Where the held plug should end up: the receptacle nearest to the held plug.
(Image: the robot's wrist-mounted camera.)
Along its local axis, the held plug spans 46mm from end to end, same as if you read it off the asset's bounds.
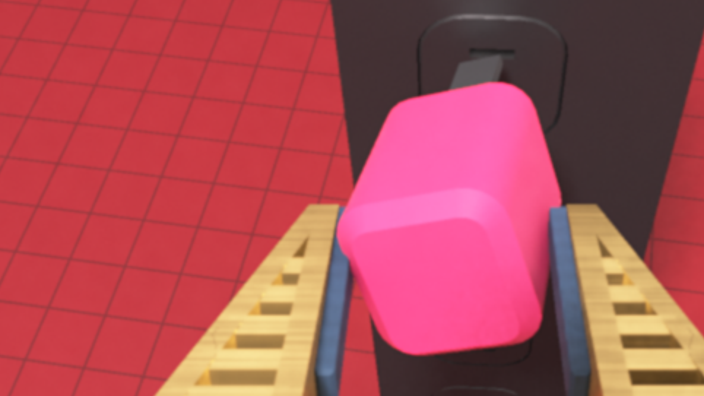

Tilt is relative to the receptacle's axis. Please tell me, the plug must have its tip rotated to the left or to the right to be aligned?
To the left.
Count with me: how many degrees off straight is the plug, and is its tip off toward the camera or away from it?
18.7 degrees, away from the camera.
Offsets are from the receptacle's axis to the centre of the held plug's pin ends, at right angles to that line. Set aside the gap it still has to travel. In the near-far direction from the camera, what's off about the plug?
It's too near the camera.
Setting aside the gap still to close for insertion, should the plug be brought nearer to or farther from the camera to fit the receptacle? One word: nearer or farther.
farther
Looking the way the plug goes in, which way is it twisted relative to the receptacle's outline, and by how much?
Counterclockwise, 19.9°
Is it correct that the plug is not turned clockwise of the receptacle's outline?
Yes
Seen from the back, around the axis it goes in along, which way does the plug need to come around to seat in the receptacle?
Clockwise
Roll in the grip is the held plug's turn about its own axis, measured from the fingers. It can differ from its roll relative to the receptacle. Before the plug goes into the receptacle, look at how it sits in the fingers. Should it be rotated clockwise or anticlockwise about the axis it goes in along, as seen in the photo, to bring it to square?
It should be rotated clockwise.
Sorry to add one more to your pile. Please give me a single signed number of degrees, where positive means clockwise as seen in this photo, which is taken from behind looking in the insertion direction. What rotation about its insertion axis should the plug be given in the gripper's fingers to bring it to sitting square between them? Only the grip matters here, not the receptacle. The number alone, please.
17.7
